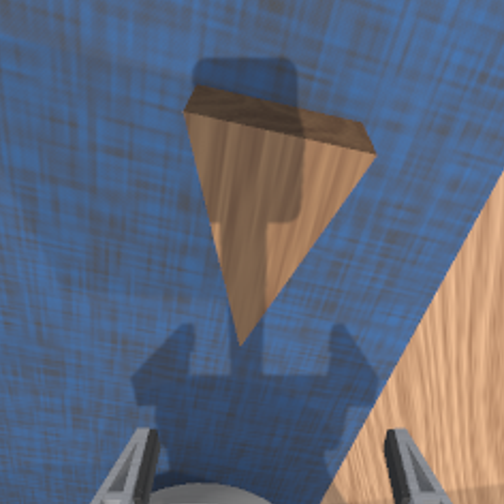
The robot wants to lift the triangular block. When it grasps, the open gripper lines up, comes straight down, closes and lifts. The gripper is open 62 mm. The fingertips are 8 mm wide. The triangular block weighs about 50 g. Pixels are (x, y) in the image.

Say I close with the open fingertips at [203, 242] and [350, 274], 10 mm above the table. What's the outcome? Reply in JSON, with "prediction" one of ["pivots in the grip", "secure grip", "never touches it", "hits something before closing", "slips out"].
{"prediction": "secure grip"}
